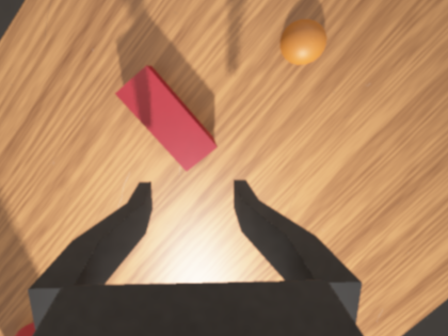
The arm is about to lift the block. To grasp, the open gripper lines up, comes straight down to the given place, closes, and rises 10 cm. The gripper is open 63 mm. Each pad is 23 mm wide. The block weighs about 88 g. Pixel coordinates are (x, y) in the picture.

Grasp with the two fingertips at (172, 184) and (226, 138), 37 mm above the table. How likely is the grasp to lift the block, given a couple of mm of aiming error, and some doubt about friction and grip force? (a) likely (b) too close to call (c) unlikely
c
